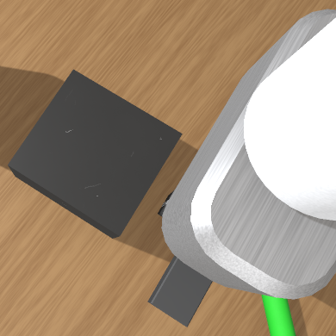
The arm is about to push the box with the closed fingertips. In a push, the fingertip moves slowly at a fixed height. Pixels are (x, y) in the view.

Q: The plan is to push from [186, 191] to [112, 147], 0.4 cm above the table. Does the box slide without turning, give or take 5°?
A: No
